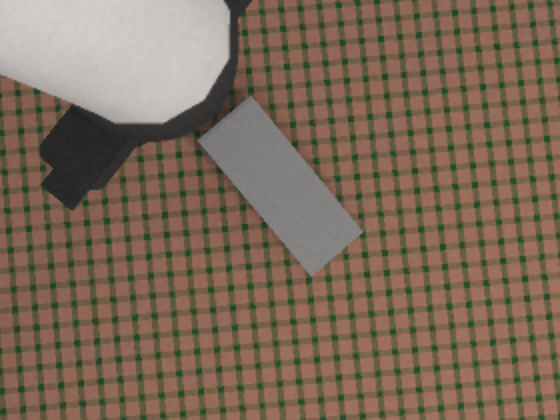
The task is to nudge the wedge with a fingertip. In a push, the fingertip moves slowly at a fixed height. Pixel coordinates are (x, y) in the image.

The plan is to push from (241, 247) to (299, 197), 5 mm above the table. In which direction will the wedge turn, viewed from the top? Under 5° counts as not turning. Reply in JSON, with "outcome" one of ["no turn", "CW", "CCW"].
{"outcome": "CCW"}
